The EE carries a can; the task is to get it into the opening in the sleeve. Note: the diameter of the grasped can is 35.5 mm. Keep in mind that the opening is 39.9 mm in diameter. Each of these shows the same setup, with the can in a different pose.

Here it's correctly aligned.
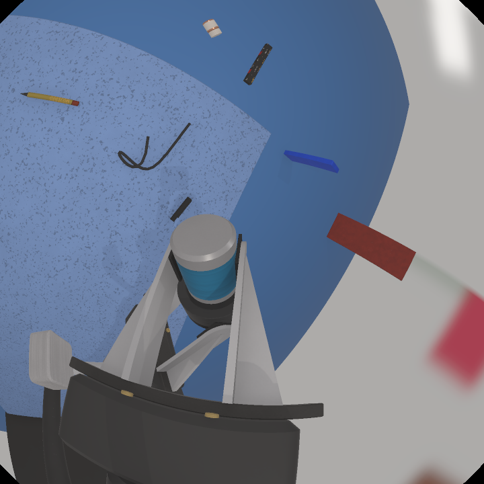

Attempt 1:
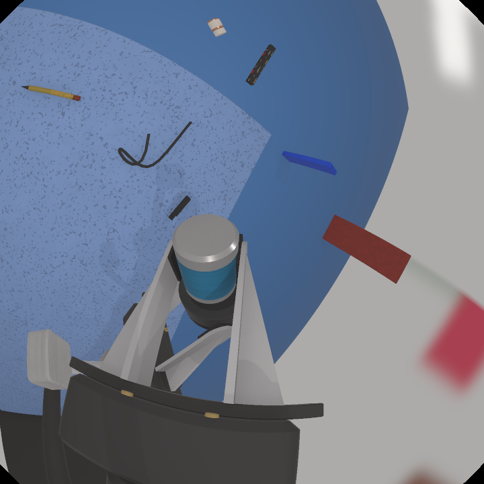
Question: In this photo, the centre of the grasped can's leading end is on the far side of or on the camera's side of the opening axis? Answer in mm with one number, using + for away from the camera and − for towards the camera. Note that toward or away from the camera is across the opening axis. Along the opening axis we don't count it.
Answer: +1
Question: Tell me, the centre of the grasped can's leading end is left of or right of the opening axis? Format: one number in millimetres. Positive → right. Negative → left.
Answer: -3
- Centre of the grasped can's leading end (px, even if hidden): (210, 282)
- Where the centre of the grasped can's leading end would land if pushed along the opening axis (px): (210, 284)
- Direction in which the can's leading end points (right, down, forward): [-0.06, 0.68, 0.73]

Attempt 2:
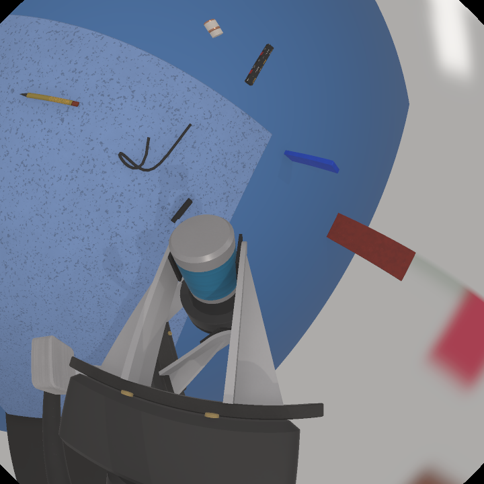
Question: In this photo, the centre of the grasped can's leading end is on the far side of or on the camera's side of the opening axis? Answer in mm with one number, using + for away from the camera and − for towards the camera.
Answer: +4
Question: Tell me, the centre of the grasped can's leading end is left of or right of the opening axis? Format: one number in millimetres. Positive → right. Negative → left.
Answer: 0
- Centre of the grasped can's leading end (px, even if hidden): (214, 282)
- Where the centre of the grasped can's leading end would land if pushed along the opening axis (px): (215, 285)
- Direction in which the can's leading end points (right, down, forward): [0.06, 0.68, 0.73]

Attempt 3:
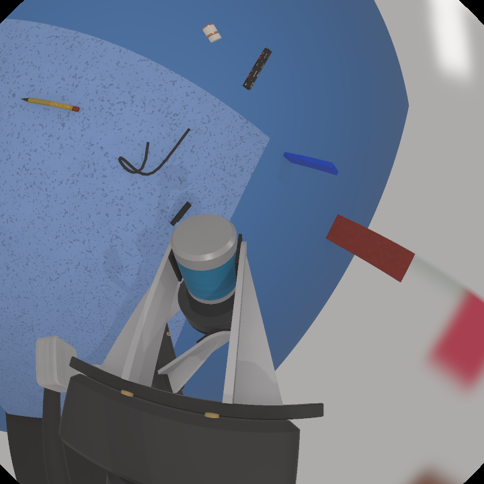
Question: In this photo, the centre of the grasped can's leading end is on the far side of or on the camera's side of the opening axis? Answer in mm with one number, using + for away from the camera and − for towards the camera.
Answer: 0
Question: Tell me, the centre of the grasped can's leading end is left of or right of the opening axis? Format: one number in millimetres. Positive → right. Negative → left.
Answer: +2
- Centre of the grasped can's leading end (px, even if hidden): (212, 282)
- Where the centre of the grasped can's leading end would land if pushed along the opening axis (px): (214, 291)
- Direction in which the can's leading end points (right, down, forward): [0.01, 0.70, 0.72]

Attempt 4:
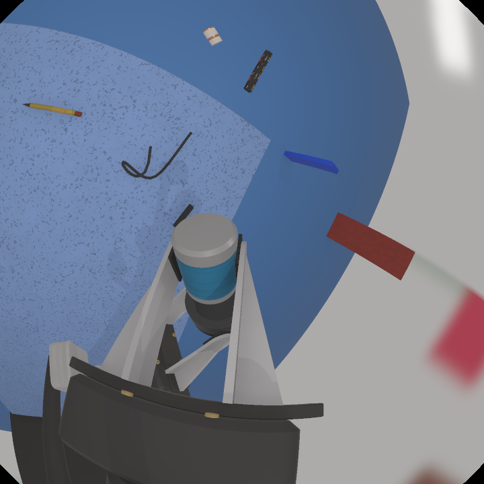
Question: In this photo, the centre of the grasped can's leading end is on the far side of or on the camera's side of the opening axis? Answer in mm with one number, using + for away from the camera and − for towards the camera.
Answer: -2
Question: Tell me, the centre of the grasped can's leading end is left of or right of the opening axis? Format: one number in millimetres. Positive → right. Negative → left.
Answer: -2
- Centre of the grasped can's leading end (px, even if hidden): (211, 283)
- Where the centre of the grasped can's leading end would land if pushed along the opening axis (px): (215, 299)
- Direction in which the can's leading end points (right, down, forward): [-0.01, 0.73, 0.68]

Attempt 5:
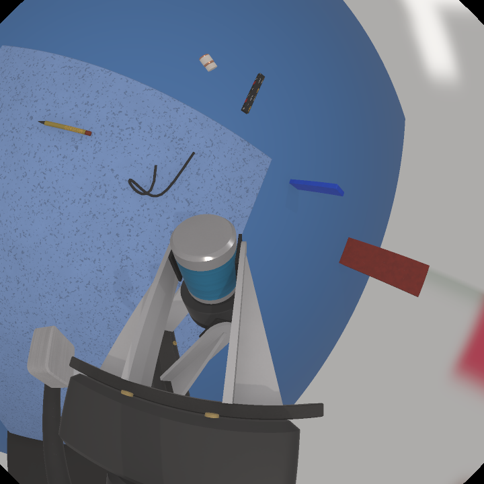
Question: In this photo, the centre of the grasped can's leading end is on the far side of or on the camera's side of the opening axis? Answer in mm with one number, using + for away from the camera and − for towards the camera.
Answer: -3
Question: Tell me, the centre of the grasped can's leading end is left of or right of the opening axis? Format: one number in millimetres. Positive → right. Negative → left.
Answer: -1
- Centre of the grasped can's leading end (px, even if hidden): (212, 282)
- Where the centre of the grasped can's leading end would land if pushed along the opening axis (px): (214, 287)
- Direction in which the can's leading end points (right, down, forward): [0.02, 0.69, 0.72]
